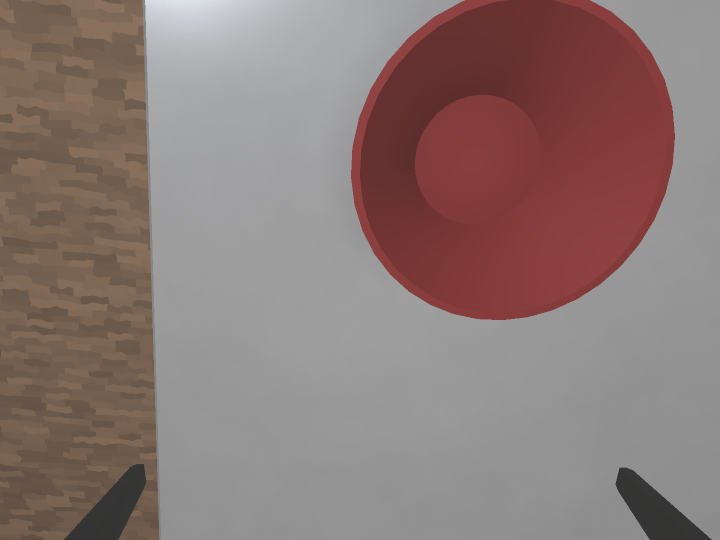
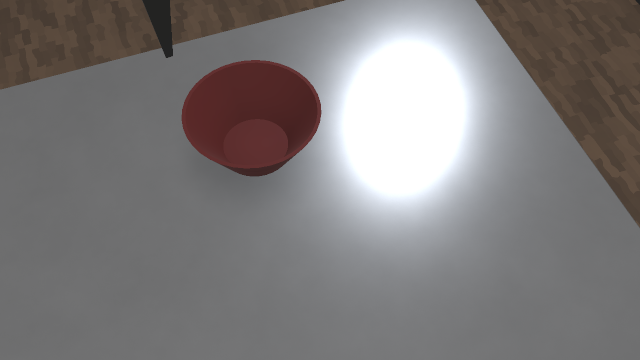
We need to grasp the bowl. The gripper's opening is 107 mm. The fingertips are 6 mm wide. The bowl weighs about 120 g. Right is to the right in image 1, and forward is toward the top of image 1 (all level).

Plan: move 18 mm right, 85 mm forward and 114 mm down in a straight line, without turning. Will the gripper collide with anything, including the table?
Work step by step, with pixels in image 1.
Path of the gripper's tip: (385, 474) to (410, 101)
Height above the table: 151 mm to 37 mm
Nothing is in the way.
Answer: No
